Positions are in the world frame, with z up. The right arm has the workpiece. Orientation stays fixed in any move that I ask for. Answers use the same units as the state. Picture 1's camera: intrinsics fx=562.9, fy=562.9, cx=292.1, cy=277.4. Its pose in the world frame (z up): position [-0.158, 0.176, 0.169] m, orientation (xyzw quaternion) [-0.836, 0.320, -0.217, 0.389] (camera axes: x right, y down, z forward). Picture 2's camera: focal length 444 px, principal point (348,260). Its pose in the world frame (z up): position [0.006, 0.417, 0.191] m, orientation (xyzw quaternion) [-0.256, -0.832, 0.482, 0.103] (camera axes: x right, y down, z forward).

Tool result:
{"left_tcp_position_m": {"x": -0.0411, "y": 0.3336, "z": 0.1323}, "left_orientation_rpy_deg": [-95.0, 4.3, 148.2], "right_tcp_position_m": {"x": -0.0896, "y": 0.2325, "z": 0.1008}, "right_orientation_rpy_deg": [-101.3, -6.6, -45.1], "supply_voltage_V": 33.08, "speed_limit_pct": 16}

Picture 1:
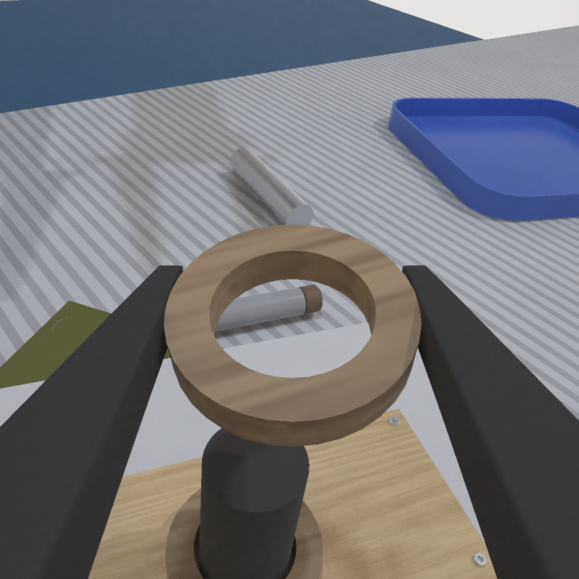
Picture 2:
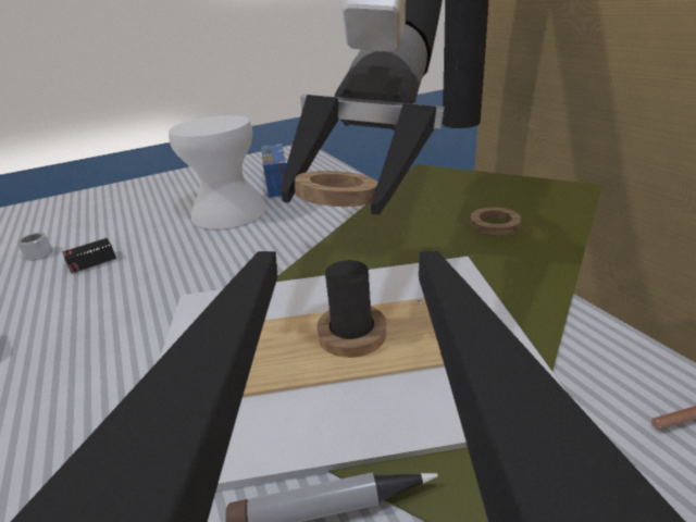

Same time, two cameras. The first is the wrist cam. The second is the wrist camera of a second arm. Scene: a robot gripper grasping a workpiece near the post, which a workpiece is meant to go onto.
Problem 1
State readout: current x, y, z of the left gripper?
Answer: {"x": -0.0411, "y": 0.3336, "z": 0.1323}

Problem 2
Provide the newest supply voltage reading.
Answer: 33.08 V

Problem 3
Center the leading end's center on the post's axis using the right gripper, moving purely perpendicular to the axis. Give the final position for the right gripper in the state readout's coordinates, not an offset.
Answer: {"x": -0.0888, "y": 0.2382, "z": 0.1008}

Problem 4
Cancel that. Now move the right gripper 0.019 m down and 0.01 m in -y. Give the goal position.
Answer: {"x": -0.0896, "y": 0.2225, "z": 0.0818}
